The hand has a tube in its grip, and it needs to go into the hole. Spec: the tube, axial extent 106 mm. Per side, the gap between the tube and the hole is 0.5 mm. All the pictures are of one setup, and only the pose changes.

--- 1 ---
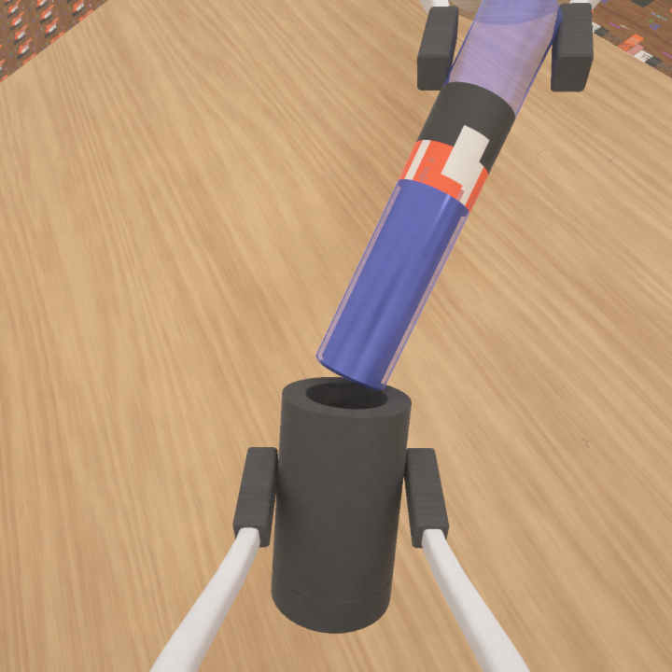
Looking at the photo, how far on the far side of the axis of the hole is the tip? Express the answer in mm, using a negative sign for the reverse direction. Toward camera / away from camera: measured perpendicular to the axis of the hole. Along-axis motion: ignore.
7.1
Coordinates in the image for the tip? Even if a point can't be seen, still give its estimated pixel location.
(348, 374)
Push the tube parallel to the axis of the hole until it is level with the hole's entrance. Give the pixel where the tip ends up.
(347, 387)

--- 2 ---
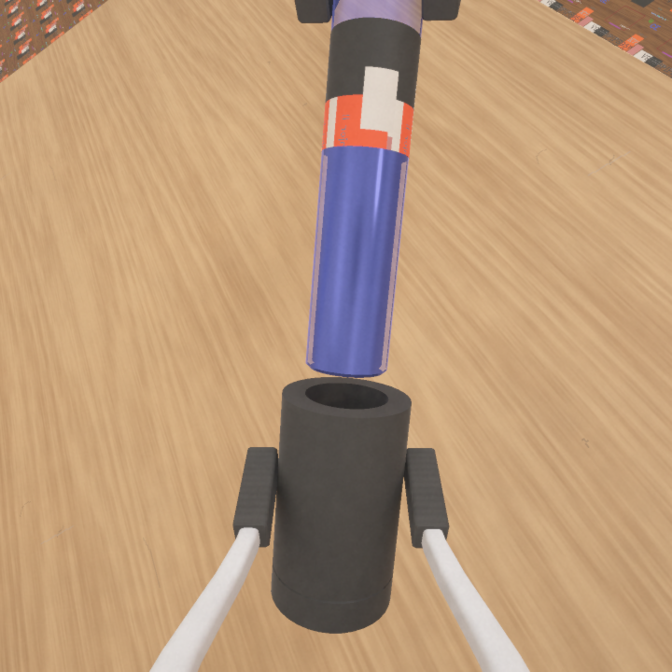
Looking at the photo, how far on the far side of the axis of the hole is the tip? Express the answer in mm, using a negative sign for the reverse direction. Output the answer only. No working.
-1.7
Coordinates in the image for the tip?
(346, 368)
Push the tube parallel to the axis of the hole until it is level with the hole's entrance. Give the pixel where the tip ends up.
(343, 396)

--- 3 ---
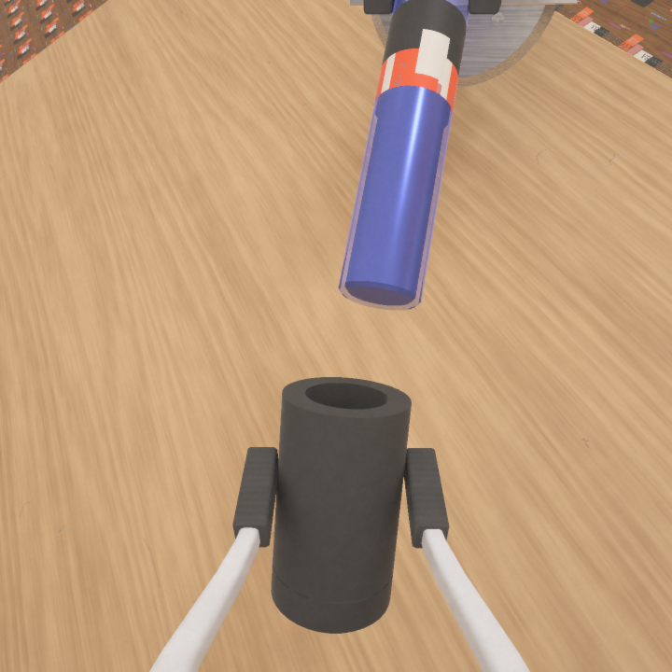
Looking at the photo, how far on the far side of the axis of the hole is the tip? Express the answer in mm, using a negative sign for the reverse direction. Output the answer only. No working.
-1.5
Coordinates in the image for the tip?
(378, 299)
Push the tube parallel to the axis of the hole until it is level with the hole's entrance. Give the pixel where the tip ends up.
(369, 398)

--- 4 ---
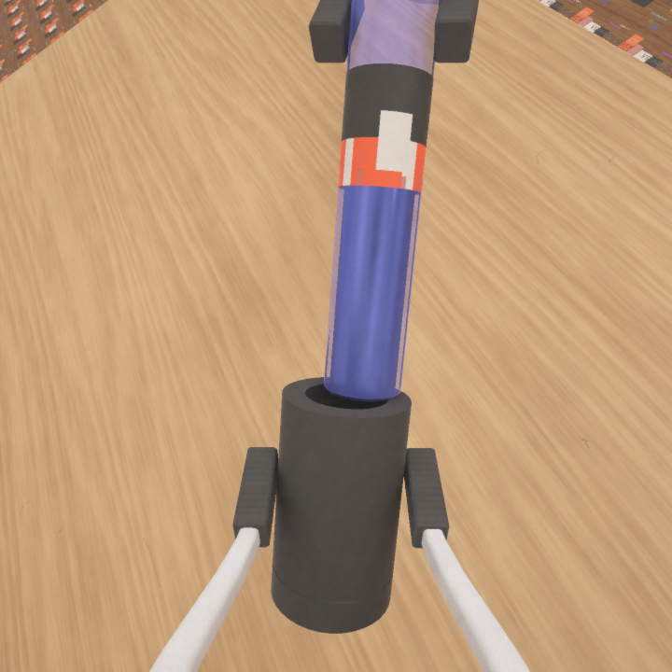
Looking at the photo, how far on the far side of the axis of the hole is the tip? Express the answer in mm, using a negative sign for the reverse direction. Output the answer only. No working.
5.0
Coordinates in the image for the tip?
(361, 390)
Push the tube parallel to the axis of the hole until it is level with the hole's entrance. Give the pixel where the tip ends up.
(361, 390)

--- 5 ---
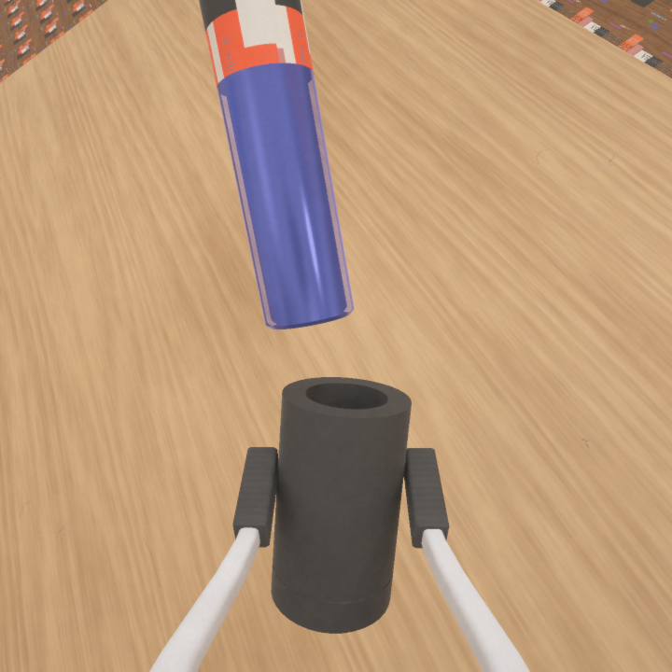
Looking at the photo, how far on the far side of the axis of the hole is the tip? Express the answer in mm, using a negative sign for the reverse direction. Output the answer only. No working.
-11.3
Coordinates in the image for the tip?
(310, 320)
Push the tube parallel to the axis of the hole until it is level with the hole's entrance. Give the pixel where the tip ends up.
(305, 406)

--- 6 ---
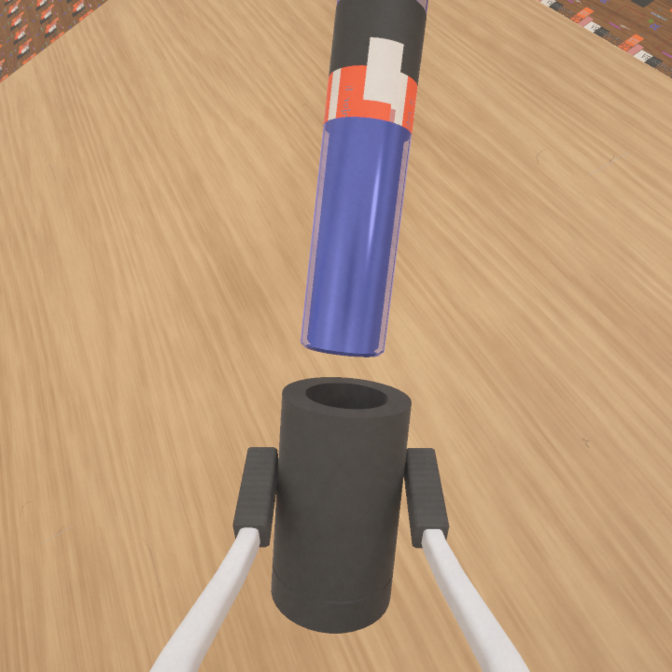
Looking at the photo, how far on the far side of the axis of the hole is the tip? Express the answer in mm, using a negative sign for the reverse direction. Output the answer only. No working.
-5.1
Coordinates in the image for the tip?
(341, 350)
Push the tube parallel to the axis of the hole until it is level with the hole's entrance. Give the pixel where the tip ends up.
(337, 400)

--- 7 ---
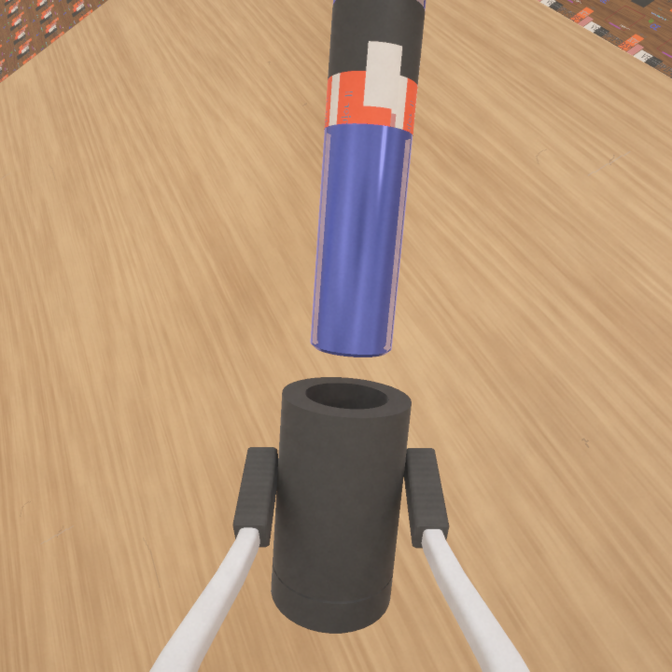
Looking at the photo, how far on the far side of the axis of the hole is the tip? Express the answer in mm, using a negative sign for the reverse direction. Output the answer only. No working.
0.0
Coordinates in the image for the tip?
(350, 348)
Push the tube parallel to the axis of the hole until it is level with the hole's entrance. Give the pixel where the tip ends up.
(346, 395)

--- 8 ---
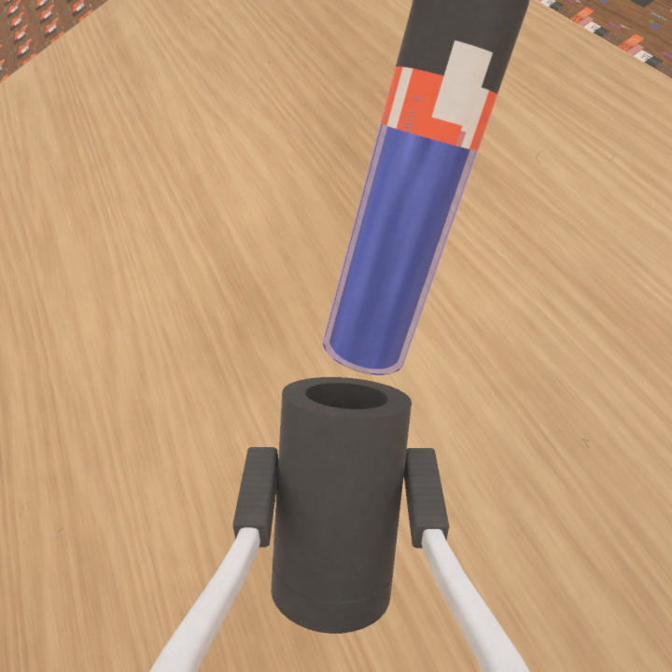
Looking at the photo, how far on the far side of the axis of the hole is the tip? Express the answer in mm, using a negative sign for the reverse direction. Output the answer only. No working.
-4.0
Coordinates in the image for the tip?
(362, 355)
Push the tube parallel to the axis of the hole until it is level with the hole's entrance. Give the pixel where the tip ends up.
(358, 400)
